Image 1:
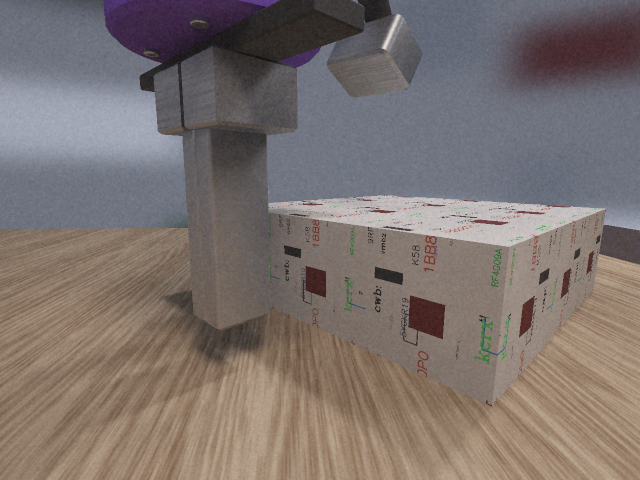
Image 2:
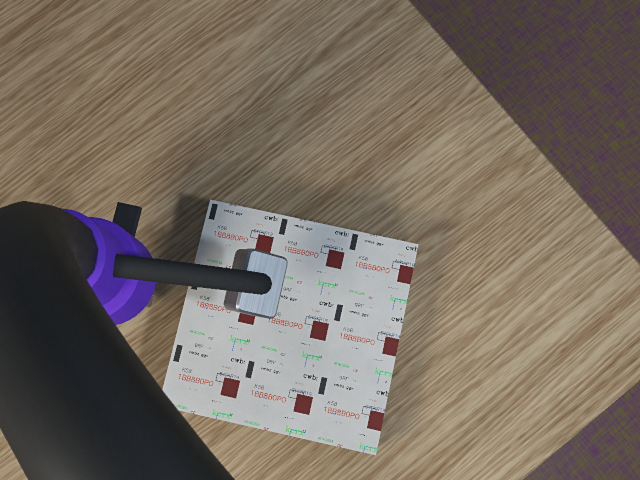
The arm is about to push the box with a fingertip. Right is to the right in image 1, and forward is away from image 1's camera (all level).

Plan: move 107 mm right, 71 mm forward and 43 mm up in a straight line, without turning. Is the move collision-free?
No
